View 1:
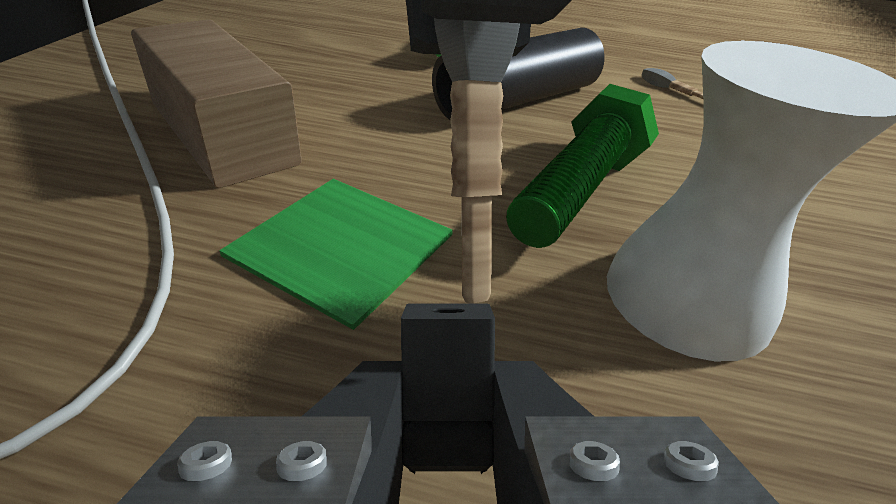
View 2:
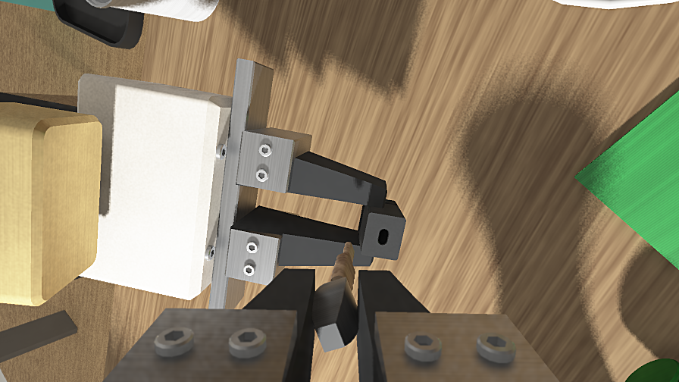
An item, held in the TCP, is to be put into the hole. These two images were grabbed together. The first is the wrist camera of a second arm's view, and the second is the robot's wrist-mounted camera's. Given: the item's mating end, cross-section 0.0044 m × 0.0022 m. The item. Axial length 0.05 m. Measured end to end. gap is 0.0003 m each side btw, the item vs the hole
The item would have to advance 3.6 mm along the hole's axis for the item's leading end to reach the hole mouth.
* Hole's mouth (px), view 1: [447, 310]
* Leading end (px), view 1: [476, 300]
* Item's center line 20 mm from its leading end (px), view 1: [476, 156]
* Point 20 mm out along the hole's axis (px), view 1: [447, 185]
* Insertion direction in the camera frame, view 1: [0.00, 1.00, 0.10]
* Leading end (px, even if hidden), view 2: [349, 247]
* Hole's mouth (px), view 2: [383, 236]
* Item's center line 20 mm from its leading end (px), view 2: [344, 273]
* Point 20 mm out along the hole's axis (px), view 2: [391, 261]
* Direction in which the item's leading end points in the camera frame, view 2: [0.10, -0.19, 0.98]
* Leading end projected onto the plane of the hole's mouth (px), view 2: [349, 243]
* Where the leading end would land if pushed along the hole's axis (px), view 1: [476, 325]
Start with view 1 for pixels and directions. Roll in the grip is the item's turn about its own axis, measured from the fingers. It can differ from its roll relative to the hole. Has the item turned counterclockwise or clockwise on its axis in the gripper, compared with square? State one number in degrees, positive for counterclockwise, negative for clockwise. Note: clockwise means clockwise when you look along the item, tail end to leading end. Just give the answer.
21
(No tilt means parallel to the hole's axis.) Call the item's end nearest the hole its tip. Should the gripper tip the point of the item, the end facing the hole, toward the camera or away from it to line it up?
Toward the camera
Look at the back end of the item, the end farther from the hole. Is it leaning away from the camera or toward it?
Toward it
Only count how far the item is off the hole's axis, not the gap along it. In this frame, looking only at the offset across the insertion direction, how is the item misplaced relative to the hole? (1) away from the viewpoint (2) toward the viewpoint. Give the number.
2
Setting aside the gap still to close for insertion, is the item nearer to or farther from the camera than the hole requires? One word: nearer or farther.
nearer
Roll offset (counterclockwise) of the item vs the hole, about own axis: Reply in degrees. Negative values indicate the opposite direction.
30
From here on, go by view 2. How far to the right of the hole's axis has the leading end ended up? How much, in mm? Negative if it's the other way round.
-11
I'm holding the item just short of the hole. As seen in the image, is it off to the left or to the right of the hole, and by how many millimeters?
To the left, 11 mm
